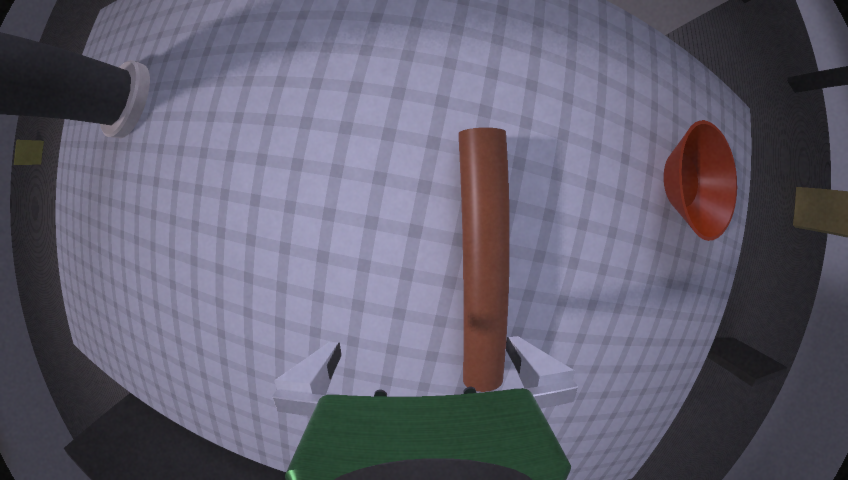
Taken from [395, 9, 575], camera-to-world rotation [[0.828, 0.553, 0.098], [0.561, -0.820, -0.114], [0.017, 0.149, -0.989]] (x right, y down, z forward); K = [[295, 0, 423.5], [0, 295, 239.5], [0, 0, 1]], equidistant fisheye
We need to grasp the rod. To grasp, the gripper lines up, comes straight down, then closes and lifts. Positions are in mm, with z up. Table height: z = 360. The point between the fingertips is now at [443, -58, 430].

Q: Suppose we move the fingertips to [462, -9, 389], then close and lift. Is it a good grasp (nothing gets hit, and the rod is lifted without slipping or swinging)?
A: No
